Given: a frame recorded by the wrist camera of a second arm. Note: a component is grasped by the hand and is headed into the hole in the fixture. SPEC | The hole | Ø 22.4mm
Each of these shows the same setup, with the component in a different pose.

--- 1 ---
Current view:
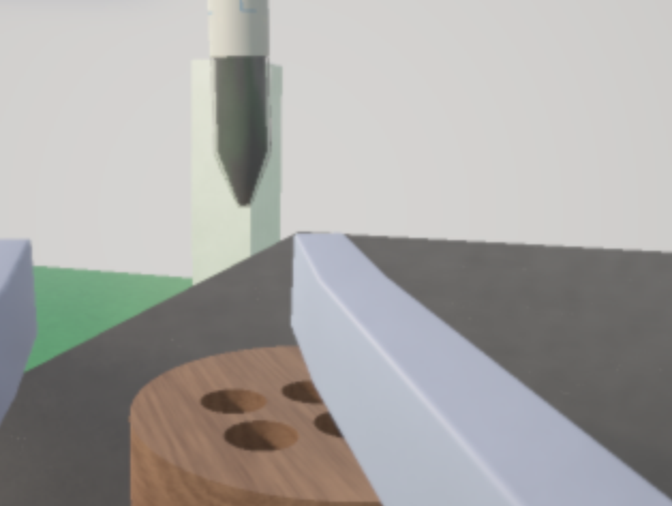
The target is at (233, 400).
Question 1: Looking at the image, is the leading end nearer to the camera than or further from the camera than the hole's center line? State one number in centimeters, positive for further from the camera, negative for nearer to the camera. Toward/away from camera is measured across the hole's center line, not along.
-0.15

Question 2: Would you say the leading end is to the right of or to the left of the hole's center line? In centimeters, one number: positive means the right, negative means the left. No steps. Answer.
0.32

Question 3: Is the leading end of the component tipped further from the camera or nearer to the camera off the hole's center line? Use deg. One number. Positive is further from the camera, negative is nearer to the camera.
3

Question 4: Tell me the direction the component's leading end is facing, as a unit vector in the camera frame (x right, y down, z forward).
[0.03, 0.98, 0.18]

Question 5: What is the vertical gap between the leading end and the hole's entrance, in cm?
6.55

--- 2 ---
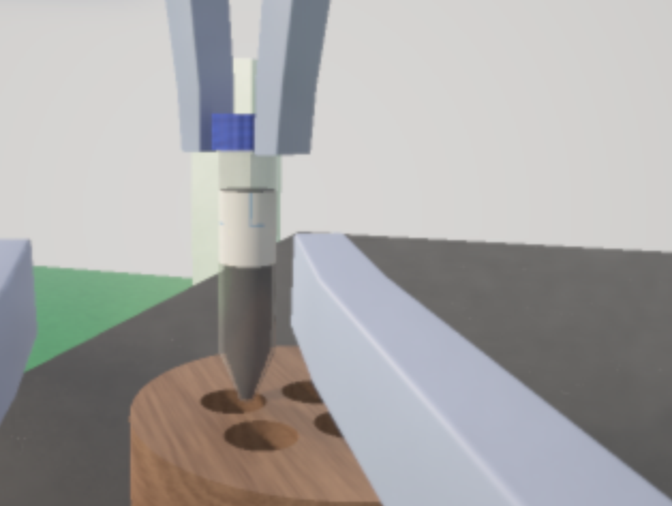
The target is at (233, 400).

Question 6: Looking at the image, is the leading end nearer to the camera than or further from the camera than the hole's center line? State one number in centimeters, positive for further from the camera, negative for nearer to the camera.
0.09

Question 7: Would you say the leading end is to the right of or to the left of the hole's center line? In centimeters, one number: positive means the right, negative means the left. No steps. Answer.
0.45

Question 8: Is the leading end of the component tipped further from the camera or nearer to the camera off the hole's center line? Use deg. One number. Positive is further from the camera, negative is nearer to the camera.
0

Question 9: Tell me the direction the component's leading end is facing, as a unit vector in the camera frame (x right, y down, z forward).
[-0.01, 0.99, 0.12]

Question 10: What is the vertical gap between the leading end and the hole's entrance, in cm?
0.02

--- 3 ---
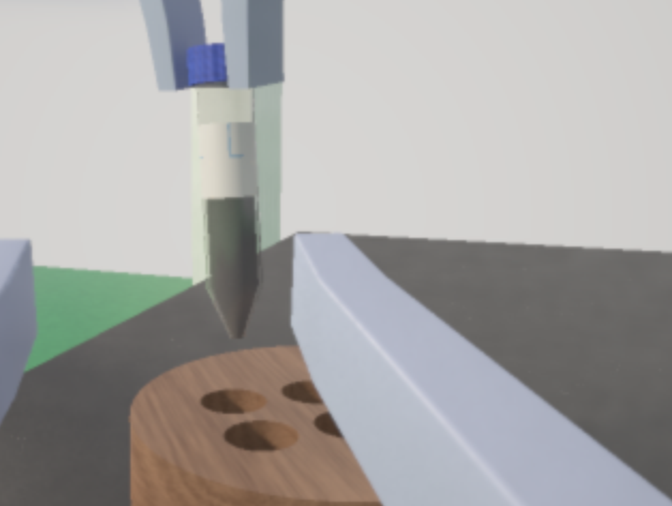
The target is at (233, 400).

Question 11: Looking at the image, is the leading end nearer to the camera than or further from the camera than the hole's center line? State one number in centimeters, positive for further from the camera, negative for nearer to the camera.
0.17

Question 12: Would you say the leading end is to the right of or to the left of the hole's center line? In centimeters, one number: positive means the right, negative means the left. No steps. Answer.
0.12

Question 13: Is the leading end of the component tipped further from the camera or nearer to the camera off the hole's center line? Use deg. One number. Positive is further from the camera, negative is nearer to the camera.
-3

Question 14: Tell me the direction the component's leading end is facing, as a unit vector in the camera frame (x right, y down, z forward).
[0.05, 1.00, 0.07]

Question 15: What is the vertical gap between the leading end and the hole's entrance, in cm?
2.13

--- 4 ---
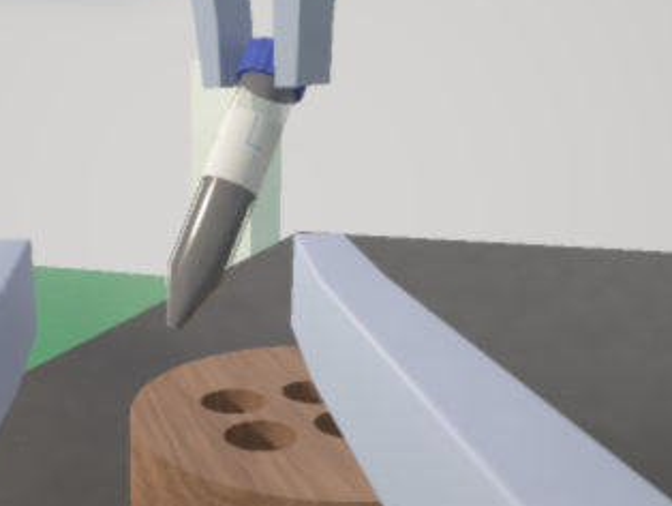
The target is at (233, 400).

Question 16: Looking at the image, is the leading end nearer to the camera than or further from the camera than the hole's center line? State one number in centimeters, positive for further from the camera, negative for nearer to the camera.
-1.96

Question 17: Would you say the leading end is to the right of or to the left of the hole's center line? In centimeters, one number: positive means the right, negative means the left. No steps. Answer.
-1.87

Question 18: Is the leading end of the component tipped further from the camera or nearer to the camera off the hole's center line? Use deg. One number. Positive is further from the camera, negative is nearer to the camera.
-19

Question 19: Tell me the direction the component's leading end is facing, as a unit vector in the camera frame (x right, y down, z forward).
[-0.35, 0.91, -0.22]

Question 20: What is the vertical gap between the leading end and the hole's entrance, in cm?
3.03

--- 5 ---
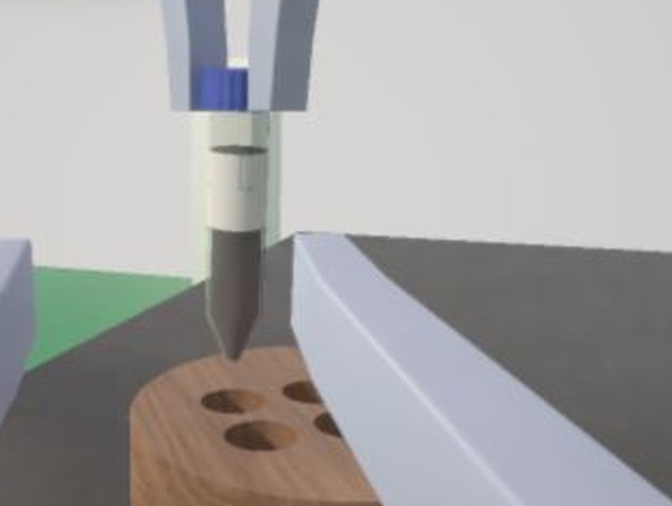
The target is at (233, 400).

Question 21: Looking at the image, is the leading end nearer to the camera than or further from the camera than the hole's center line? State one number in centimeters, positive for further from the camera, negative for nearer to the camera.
0.01

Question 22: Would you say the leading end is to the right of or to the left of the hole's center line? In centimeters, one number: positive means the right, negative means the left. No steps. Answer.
-0.01

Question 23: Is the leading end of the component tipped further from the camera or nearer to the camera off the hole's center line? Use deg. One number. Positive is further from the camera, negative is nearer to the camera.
7

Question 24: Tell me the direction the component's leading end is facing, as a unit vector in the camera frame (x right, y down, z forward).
[-0.03, 0.97, 0.24]

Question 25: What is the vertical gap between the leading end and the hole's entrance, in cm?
1.39

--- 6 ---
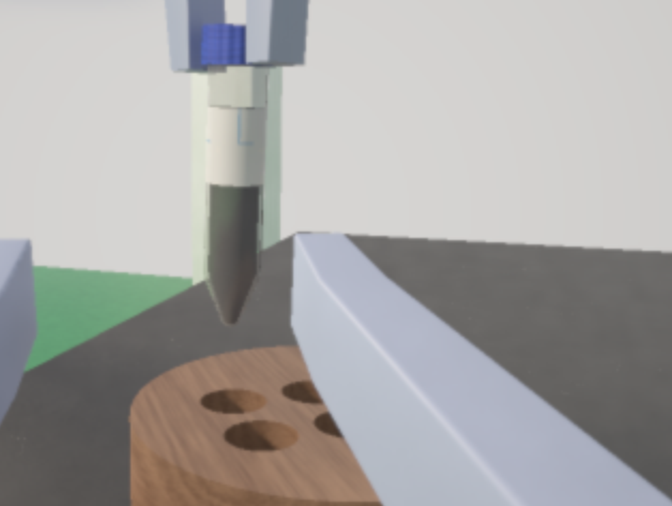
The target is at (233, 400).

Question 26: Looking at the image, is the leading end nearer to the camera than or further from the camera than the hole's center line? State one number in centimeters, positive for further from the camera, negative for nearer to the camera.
-0.11

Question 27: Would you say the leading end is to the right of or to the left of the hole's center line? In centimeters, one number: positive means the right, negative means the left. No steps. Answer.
-0.11

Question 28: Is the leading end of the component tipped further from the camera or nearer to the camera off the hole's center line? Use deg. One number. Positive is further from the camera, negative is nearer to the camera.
3

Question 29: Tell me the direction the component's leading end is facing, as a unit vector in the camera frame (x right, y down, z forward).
[-0.04, 0.99, 0.16]

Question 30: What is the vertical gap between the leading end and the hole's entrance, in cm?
2.65

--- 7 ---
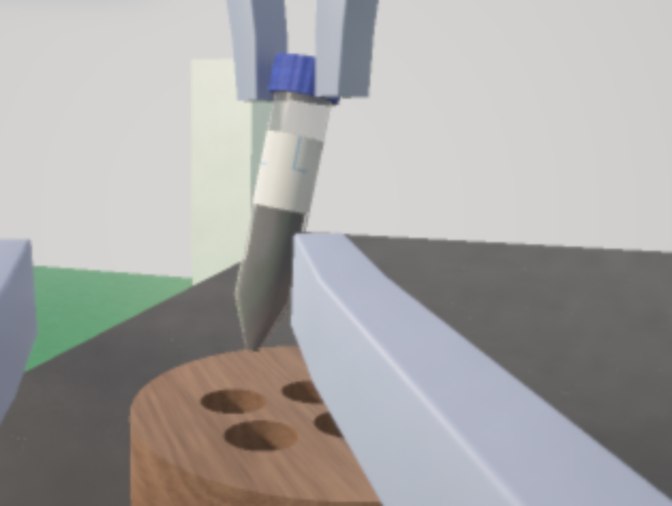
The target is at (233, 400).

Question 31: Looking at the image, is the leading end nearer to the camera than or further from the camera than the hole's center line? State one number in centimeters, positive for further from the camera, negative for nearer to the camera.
-0.35

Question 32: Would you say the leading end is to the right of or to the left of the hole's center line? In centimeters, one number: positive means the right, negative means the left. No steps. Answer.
0.62

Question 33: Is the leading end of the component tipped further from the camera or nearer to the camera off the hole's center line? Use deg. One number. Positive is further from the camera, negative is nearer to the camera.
-5

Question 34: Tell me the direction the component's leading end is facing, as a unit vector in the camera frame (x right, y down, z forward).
[-0.20, 0.98, 0.03]

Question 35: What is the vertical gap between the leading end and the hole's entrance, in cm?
1.87

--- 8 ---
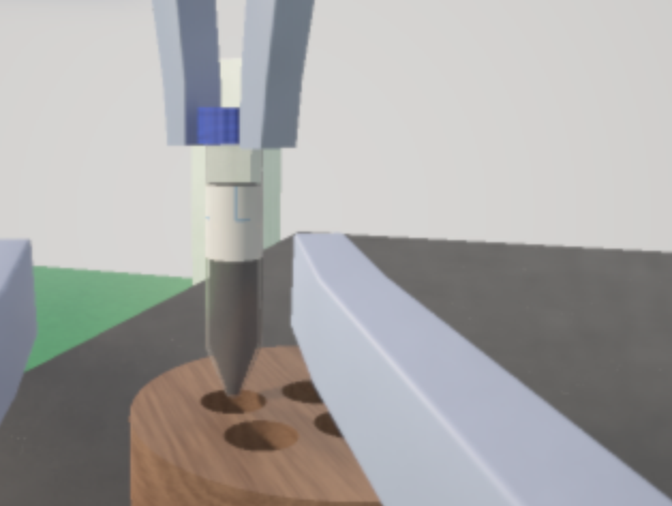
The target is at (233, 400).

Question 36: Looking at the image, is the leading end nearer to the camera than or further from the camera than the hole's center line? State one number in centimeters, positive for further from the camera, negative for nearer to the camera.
0.00

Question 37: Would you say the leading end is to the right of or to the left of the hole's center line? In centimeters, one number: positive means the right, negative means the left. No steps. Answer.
0.00

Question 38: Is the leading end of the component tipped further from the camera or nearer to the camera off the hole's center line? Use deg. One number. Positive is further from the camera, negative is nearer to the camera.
0

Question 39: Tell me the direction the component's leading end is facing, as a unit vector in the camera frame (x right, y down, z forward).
[-0.01, 0.99, 0.12]

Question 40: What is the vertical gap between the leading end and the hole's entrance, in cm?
0.21
